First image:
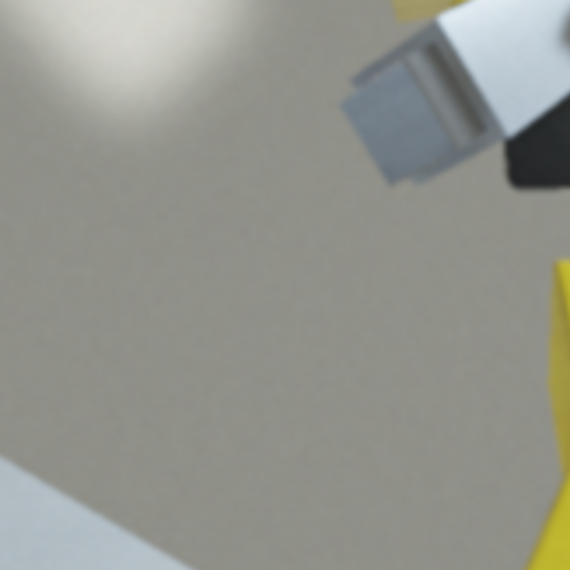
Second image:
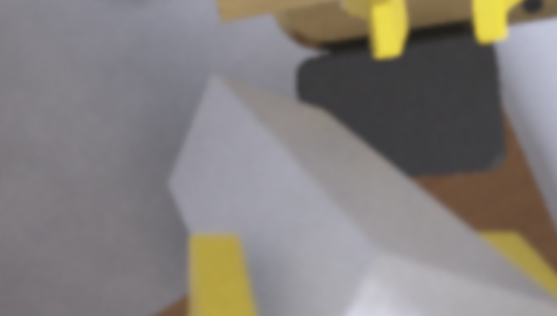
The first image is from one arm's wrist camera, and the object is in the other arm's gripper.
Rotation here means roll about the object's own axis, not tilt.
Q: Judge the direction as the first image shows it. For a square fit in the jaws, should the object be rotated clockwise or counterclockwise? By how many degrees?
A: 21.0° clockwise
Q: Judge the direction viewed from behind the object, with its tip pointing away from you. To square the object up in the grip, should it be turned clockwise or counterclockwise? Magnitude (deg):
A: 21.0° counterclockwise
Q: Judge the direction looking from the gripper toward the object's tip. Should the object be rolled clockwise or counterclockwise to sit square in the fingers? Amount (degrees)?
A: 21.0° counterclockwise
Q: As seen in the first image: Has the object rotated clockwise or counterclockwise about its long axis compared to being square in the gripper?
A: counterclockwise
